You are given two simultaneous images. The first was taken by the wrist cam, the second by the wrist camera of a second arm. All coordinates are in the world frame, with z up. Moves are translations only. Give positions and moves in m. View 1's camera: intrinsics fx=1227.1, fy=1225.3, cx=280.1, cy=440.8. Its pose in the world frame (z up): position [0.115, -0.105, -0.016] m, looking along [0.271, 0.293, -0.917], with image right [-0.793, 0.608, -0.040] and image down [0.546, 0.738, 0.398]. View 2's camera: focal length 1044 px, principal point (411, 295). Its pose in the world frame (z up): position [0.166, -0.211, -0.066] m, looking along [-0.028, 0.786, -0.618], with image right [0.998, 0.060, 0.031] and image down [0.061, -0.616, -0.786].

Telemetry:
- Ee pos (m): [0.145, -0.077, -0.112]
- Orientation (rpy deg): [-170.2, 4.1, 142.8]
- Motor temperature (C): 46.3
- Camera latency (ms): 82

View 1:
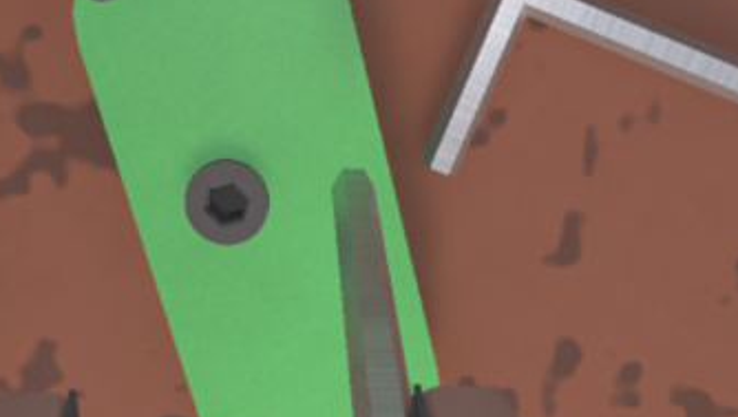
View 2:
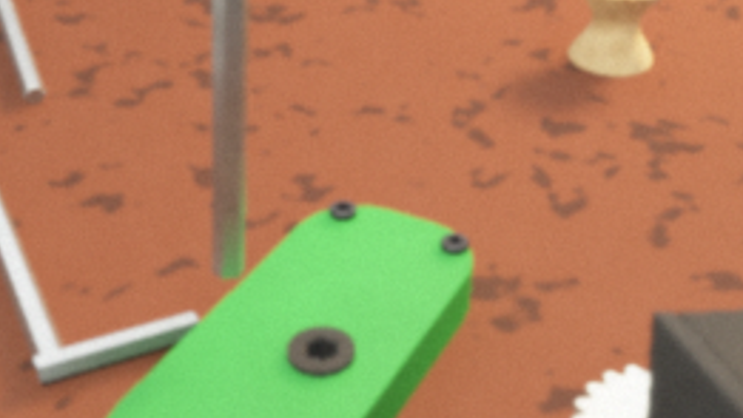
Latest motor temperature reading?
46.3 C
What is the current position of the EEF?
[0.145, -0.077, -0.112]
